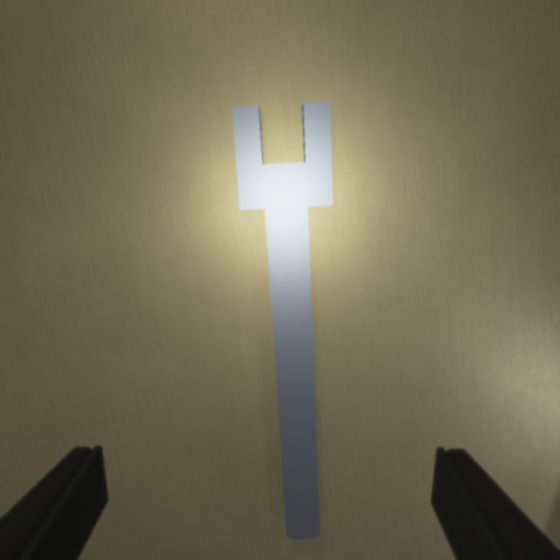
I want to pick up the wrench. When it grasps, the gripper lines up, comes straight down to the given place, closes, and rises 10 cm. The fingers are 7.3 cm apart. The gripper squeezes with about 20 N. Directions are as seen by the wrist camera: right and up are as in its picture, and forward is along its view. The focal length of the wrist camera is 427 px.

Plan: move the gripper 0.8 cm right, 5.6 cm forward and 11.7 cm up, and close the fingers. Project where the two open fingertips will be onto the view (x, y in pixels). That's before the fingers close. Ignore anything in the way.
[192, 70] and [399, 70]

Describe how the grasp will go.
The fingers miss it, and close on air.

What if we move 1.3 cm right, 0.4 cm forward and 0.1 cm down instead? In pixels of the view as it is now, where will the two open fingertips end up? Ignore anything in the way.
[171, 466] and [483, 468]

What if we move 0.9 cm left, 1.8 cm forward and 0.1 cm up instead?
[101, 439] and [375, 441]
